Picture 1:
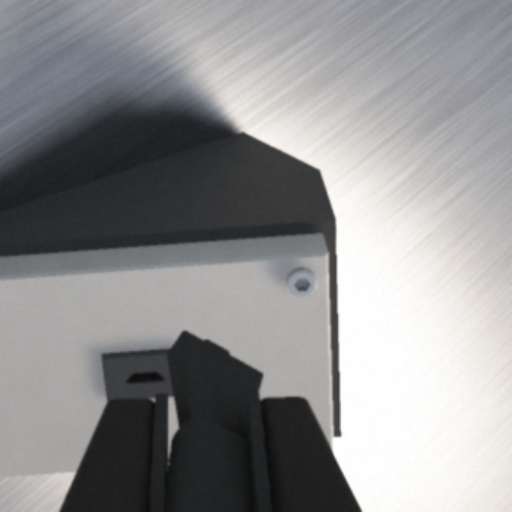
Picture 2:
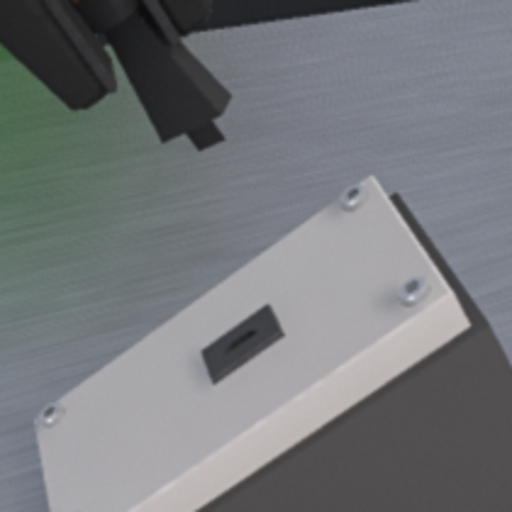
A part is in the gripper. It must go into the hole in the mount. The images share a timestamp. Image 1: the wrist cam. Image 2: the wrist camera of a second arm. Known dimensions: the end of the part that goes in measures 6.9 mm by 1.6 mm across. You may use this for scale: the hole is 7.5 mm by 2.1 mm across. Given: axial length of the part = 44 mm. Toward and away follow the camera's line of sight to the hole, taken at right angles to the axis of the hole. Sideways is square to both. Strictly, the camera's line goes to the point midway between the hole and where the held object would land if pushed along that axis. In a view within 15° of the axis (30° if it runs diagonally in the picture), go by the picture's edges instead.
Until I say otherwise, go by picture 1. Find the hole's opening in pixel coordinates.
(144, 377)
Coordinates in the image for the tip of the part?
(216, 348)
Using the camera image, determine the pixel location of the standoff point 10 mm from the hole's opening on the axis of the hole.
(142, 411)
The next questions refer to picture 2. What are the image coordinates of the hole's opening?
(239, 340)
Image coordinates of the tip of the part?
(213, 143)
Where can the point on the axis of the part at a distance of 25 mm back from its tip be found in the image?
(121, 14)
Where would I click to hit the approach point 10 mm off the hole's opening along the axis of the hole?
(209, 301)
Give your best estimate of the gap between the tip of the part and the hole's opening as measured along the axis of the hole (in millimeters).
22.4 mm
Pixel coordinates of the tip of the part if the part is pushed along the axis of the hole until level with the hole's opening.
(277, 240)
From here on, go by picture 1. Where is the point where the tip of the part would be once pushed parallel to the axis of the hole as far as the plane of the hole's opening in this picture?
(212, 276)
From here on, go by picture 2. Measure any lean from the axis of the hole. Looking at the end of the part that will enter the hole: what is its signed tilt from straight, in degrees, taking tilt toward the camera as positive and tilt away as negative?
4°
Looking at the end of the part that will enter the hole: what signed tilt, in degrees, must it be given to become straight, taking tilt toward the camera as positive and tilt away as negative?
-4°
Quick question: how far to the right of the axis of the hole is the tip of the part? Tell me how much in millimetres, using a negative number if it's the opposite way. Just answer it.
17.4
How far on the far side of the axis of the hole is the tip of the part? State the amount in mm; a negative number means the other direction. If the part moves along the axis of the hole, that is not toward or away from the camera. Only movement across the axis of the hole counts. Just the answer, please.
20.7
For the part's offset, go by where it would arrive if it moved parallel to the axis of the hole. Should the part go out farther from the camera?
No
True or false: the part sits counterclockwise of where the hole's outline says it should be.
False.
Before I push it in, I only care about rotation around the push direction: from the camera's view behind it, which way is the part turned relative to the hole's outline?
Clockwise
